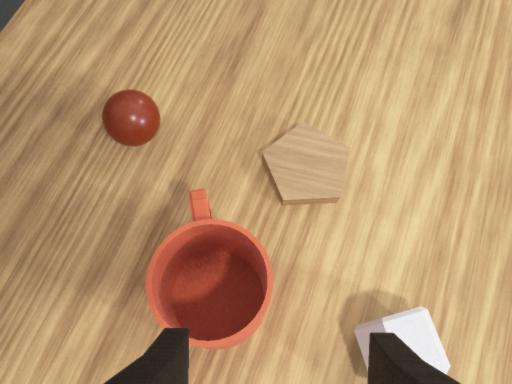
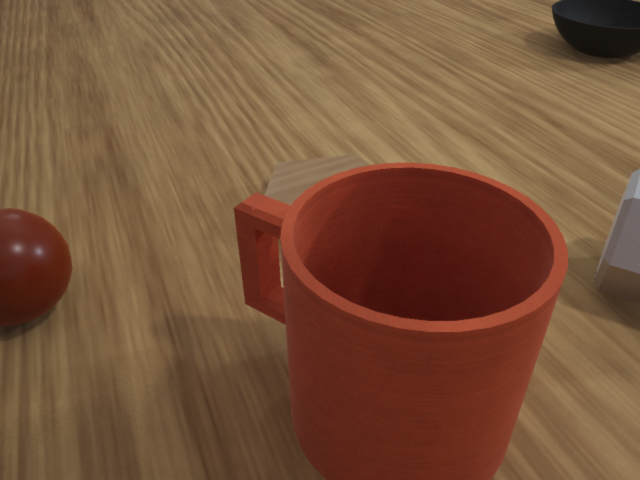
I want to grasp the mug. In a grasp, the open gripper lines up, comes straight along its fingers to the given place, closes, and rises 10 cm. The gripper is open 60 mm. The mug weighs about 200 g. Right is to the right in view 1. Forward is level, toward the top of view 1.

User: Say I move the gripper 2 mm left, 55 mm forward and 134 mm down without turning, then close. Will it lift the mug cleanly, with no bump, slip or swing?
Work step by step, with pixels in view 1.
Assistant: Open fingertips: [216, 272] and [305, 274]
Their height above the table: 59 mm
Way in: clear.
The fingers overlap it by 27 mm from their tips.
Width at the pads: 8 mm
Once gripped, the pads press on it about 15° from head-on.
Weight: about 200 g
Center of mass: [214, 282]
The pads can hold that.
Answer: Yes.

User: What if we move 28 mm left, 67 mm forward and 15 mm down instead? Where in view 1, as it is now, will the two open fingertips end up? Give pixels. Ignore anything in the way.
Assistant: [137, 190] and [278, 193]
